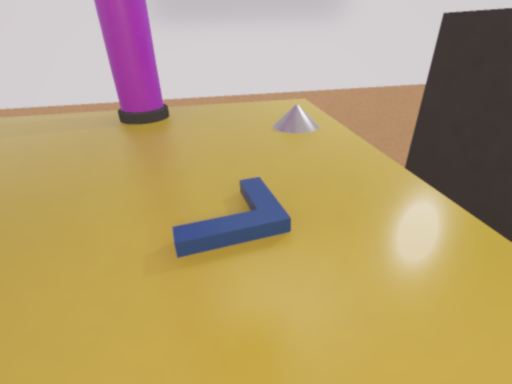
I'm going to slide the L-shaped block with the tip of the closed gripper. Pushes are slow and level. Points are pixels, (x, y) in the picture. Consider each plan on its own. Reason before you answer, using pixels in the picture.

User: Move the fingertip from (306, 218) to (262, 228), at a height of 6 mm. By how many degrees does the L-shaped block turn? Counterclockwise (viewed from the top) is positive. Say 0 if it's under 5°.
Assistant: Center of mass: (244, 215)
Looking along the push, its line passes 21 mm left of the center of mass.
Pushing on the left turns it clockwise.
Answer: -25

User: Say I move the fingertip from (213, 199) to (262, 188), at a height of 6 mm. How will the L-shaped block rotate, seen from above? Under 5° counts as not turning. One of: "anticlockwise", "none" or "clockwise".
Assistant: Center of mass: (244, 215)
Looking along the push, its line passes 37 mm left of the center of mass.
Pushing on the left turns it clockwise.
Answer: clockwise

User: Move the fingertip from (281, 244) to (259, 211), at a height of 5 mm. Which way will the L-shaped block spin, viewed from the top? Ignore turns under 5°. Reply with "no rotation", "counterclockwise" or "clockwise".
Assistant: Center of mass: (244, 215)
Looking along the push, its line passes 15 mm right of the center of mass.
Pushing on the right turns it counterclockwise.
Answer: counterclockwise

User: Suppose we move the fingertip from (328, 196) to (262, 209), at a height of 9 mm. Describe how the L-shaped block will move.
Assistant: Center of mass: (244, 215)
The line of the push goes through the center of mass.
That leaves almost no lever to turn it.
Answer: It slides along with almost no turn.

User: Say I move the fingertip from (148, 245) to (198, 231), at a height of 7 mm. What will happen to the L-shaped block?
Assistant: Center of mass: (244, 215)
Looking along the push, its line passes 4 mm right of the center of mass.
That leaves almost no lever to turn it.
Answer: It slides along with almost no turn.

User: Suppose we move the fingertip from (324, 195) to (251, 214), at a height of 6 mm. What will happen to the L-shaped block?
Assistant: Center of mass: (244, 215)
Looking along the push, its line passes 1 mm right of the center of mass.
That leaves almost no lever to turn it.
Answer: It slides along with almost no turn.
